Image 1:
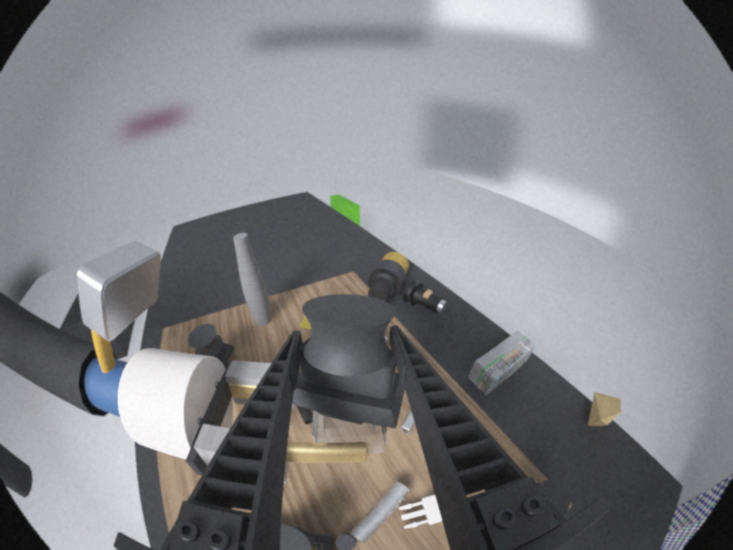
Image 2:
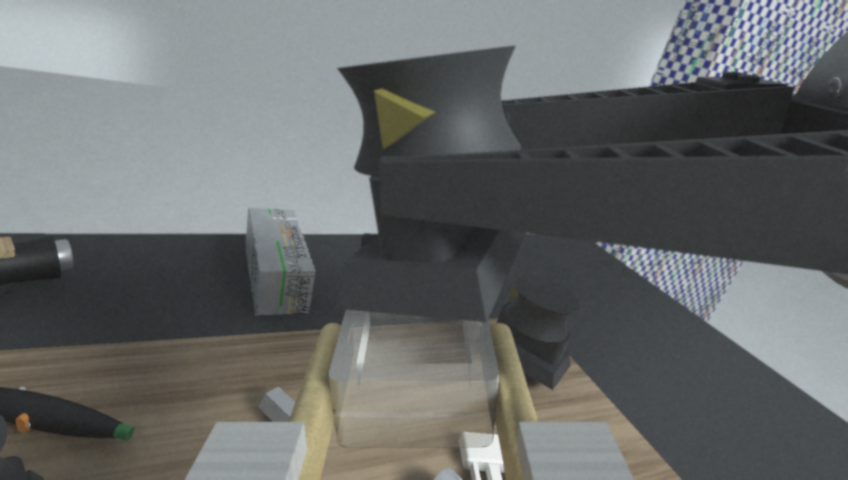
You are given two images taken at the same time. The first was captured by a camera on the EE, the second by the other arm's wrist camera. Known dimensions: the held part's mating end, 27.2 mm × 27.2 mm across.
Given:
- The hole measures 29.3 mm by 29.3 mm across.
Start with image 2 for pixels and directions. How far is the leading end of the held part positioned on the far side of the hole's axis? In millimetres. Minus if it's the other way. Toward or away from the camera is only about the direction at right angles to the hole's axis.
-0.3
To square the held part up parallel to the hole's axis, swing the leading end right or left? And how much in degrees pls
Left, 7 degrees
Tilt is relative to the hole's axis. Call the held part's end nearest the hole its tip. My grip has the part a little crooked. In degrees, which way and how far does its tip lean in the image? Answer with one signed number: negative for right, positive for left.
-7°
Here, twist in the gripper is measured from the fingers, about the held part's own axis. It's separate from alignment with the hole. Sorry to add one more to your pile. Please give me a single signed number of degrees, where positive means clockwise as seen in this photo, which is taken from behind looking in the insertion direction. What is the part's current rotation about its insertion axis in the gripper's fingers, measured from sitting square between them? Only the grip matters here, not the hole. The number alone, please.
20
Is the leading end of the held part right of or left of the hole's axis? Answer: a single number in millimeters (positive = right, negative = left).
+9.9
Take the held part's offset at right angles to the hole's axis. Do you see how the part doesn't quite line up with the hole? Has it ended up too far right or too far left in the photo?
It's ended up too far right.
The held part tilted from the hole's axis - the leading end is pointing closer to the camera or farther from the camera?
Closer
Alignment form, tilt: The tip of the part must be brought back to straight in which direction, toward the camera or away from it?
The tip must be brought back 4° away from the camera.
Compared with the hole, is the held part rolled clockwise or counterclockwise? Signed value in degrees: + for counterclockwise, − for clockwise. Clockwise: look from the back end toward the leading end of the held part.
-20
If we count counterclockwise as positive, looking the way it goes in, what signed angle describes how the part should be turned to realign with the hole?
20°
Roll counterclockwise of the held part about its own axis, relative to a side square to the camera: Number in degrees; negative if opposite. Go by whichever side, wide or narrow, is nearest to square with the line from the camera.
-20
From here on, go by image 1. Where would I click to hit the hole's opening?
(347, 409)
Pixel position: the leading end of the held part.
(346, 407)
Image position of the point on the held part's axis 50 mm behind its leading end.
(348, 326)
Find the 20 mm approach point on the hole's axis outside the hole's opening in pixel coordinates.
(346, 386)
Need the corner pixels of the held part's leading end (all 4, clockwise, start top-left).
(335, 391), (370, 399), (360, 424), (321, 414)
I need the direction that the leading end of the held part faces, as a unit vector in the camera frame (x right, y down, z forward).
[-0.05, 0.97, 0.24]
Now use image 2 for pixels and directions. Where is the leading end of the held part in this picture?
(451, 288)
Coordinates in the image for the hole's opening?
(415, 328)
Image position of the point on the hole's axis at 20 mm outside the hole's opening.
(414, 266)
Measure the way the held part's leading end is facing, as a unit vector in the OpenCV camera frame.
[0.12, 0.93, 0.35]
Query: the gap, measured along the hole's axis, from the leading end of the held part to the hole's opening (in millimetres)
13.5 mm
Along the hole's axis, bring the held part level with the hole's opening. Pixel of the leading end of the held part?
(450, 329)
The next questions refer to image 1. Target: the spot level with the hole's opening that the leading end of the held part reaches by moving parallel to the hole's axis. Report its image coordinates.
(347, 421)
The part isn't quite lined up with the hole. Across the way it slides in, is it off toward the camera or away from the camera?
toward
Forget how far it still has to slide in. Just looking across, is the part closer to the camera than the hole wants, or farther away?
closer
